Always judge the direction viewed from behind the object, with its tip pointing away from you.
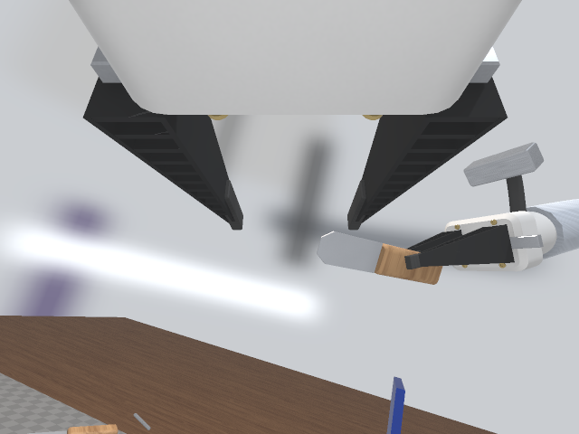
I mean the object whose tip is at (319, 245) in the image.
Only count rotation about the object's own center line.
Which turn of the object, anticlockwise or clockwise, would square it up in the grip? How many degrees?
clockwise, 18 deg
